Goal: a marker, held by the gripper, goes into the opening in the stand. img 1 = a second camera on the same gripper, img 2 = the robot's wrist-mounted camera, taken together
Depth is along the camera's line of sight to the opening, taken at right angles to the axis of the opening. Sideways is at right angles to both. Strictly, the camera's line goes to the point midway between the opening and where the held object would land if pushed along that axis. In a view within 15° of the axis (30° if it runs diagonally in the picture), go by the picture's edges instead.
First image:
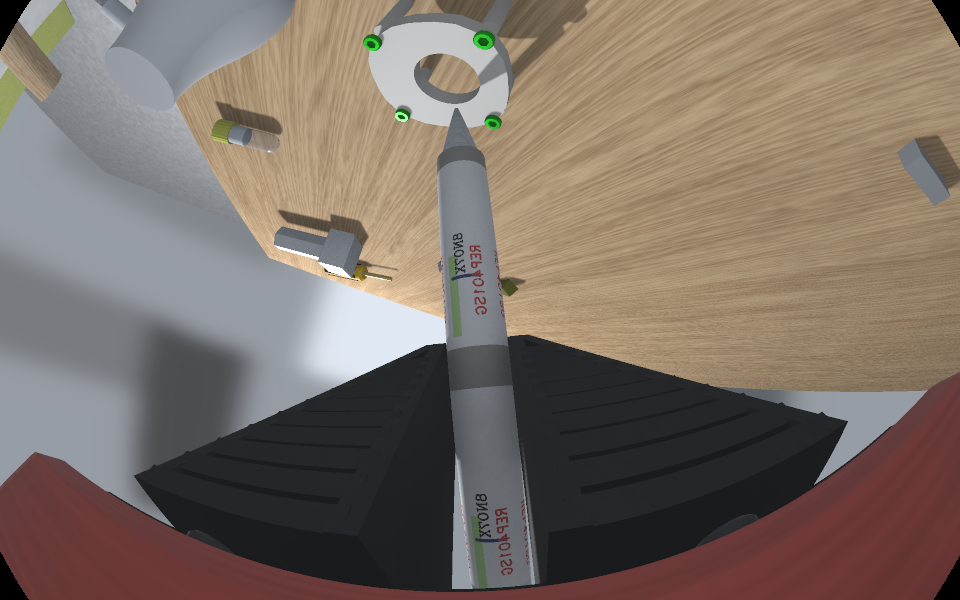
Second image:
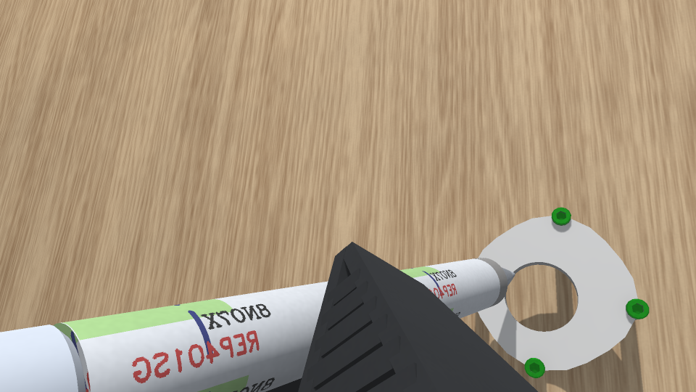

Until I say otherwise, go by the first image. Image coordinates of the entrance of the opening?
(446, 80)

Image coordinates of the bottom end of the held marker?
(456, 109)

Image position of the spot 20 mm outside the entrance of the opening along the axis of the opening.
(424, 125)

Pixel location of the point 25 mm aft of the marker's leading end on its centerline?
(461, 167)

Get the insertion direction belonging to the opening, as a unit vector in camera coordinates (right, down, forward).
[0.25, -0.95, 0.21]

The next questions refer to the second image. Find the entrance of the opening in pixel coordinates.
(540, 296)

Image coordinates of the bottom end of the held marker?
(512, 274)

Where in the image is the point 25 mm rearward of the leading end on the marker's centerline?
(480, 283)

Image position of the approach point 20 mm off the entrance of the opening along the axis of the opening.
(537, 288)

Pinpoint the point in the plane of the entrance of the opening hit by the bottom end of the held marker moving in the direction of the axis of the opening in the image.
(514, 276)

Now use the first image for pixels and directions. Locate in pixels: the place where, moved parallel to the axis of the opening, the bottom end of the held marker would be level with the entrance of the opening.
(459, 101)

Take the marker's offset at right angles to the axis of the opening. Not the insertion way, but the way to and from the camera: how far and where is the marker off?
7 mm too far from the camera

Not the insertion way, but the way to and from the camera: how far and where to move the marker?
7 mm closer to the camera

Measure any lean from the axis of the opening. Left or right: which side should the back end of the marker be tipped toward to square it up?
Left

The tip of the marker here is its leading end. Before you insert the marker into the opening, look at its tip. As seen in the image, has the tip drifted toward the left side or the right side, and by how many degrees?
The left side, 17 degrees

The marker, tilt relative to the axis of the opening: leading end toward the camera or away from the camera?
away

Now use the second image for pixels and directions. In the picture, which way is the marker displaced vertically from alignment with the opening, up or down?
Up
